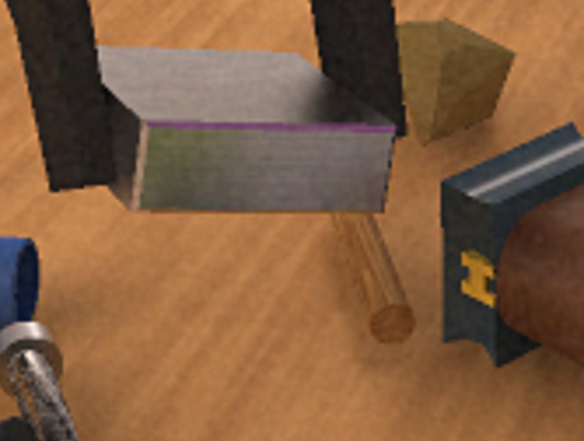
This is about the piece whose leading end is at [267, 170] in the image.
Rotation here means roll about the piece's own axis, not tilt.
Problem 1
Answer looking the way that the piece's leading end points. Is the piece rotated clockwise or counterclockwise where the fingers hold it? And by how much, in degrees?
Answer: 9 deg counterclockwise

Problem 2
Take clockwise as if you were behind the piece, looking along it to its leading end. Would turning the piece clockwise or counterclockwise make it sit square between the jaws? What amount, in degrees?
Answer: 9 deg clockwise

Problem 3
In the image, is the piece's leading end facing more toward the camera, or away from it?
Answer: Toward

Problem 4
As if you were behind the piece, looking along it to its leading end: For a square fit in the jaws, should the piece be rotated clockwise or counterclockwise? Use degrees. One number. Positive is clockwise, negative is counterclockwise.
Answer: 9
